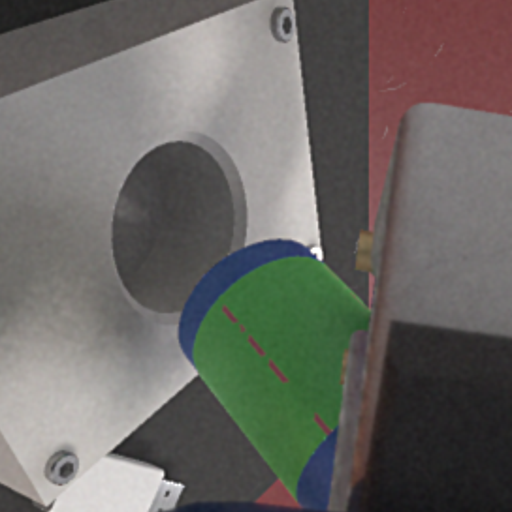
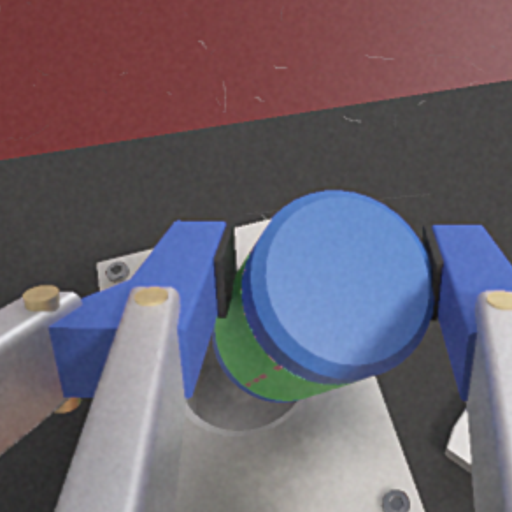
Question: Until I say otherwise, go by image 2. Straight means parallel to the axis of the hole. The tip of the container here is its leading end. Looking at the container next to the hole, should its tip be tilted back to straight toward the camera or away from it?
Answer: Its tip should be tilted back toward the camera.
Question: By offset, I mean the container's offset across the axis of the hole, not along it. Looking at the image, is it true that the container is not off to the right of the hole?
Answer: No
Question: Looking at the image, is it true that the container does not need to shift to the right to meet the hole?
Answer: Yes
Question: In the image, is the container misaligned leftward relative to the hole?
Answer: No
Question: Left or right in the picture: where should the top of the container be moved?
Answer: Left
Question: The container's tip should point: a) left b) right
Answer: b
